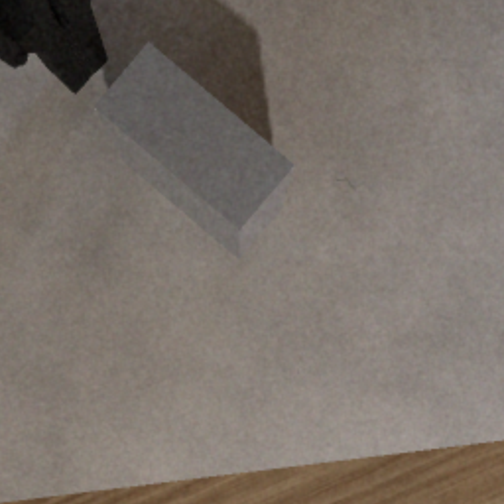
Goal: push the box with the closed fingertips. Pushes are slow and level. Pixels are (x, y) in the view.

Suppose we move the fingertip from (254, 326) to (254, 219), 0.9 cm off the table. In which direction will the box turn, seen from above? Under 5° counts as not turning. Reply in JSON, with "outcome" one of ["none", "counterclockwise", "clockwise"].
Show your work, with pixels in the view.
In the view, it goes mostly up.
The center of mass is at (199, 163). Projected to the push's height, it's at (201, 178).
The push's line passes right of the center of mass.
Pushing up, right of the center of mass, turns it counterclockwise.
Answer: {"outcome": "counterclockwise"}
